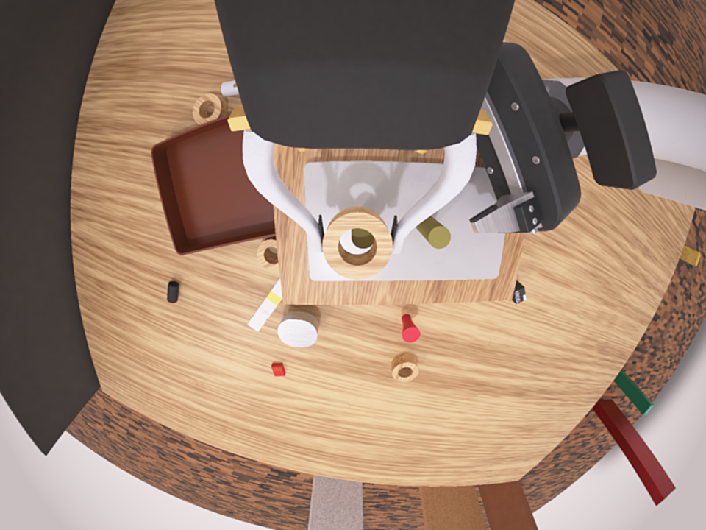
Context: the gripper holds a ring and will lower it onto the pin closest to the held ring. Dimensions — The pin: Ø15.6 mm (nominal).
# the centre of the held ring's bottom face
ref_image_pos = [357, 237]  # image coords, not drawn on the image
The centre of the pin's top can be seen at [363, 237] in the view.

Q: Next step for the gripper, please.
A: Move the ring 3.8 mm right. Then slide it straight on.

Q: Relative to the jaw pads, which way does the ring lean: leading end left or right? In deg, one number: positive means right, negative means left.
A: 0
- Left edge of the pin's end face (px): [351, 238]
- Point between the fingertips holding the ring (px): [357, 249]
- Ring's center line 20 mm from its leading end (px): [357, 247]
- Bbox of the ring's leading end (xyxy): [326, 206, 388, 266]
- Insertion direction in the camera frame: [0.00, -0.35, 0.94]
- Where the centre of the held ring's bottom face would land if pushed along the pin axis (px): [357, 235]
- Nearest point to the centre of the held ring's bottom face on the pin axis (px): [363, 239]
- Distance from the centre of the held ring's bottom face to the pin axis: 4.1 mm
